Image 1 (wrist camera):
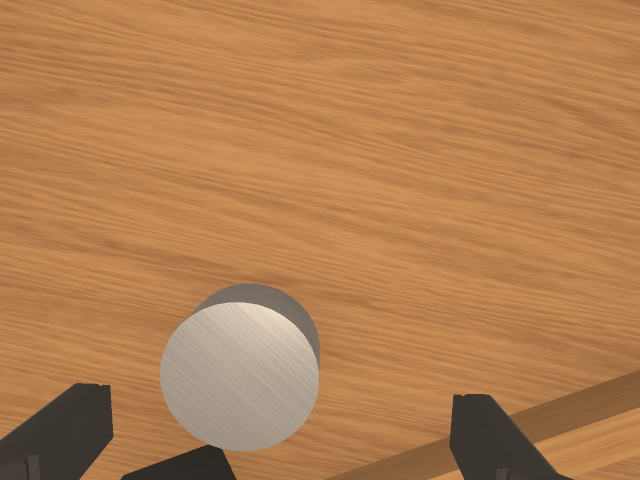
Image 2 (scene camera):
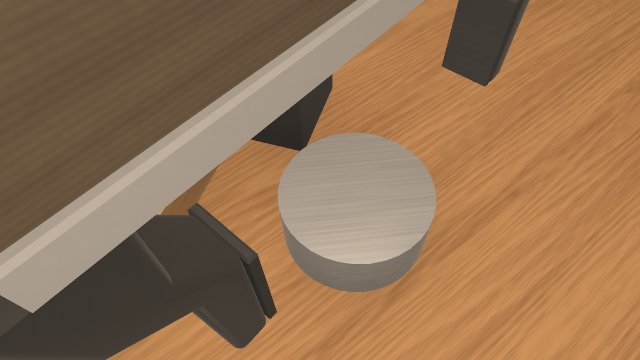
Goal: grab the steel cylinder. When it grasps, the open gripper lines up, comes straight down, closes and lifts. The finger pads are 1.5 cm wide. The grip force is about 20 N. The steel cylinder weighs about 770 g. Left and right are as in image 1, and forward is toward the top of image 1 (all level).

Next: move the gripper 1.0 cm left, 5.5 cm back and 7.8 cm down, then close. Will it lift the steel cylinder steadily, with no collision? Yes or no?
No

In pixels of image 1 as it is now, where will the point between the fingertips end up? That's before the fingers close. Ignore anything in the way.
(279, 426)

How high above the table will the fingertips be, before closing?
1.0 cm

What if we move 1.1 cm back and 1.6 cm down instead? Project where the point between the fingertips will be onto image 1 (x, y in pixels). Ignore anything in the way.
(287, 419)

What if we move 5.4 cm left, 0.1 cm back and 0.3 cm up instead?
(70, 423)

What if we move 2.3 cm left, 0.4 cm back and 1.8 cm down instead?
(214, 393)
